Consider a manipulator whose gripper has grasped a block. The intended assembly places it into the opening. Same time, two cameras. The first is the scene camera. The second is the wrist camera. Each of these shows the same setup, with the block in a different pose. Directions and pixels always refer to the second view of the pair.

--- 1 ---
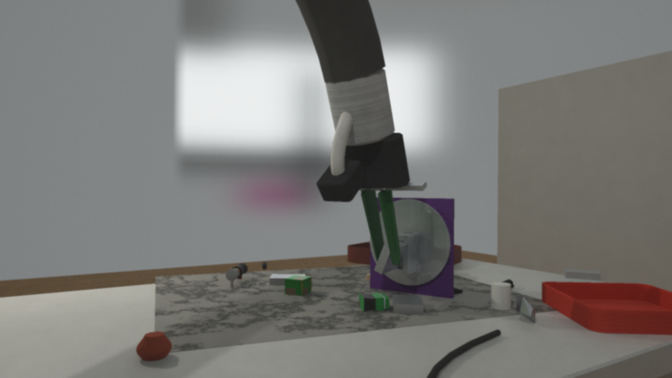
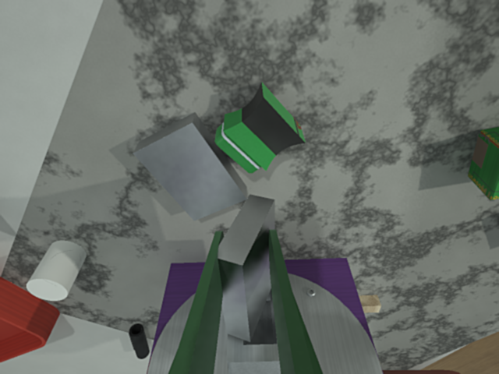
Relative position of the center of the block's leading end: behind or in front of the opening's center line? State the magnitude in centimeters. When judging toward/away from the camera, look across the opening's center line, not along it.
in front, 0.05 cm
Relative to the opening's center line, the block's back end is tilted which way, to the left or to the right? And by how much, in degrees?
left, 1°
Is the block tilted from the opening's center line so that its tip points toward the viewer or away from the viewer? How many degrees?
0°
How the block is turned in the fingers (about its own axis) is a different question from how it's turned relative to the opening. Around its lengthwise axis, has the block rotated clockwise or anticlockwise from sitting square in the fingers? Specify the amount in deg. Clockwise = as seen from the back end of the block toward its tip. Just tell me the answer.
clockwise, 22°
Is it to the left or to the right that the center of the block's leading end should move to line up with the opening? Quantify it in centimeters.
right, 0.26 cm
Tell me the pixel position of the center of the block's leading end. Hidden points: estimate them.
(252, 303)
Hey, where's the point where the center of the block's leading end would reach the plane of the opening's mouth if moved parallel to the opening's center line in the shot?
(252, 305)
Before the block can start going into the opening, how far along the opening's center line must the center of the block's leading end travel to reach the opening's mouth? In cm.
0.13 cm

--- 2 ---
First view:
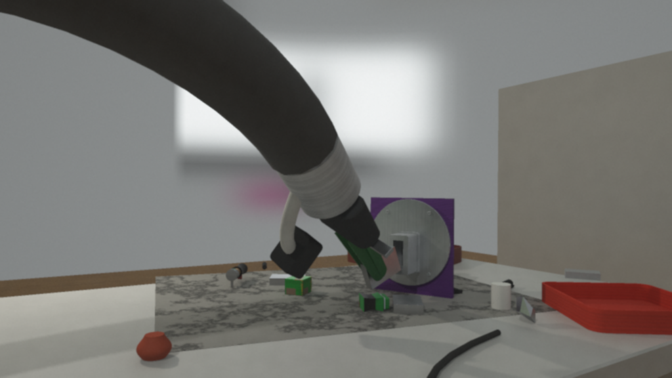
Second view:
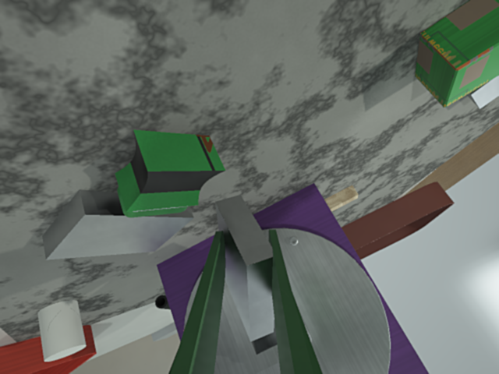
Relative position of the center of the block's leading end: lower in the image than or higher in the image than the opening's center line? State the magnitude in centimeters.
higher, 0.24 cm
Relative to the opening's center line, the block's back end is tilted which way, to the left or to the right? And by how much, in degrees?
right, 10°
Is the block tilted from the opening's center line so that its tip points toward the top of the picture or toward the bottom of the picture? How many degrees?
down, 31°
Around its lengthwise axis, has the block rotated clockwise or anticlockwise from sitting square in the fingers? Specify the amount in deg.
anticlockwise, 21°
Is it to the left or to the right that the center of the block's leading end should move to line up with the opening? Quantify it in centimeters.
right, 0.09 cm
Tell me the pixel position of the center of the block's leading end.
(247, 303)
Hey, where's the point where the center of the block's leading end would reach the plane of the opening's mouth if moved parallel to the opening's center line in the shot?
(251, 303)
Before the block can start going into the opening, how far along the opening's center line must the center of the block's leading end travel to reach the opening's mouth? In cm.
0.84 cm

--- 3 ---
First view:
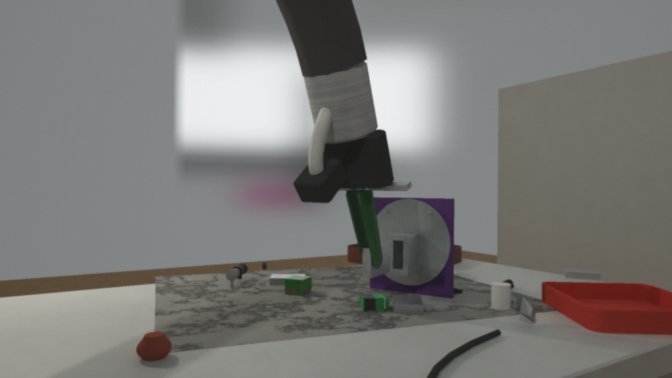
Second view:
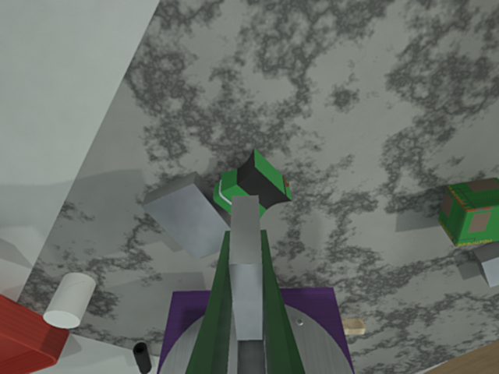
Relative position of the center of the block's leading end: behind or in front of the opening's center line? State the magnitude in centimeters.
0.00 cm
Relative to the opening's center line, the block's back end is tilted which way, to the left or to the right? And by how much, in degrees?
0°
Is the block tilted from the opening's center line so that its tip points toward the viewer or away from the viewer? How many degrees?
0°
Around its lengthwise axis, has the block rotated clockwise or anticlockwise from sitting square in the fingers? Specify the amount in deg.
0°
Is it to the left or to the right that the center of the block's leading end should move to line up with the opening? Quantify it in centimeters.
0.00 cm
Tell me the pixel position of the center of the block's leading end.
(249, 303)
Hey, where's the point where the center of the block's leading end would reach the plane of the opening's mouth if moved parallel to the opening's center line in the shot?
(250, 339)
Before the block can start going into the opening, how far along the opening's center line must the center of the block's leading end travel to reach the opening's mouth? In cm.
3.44 cm
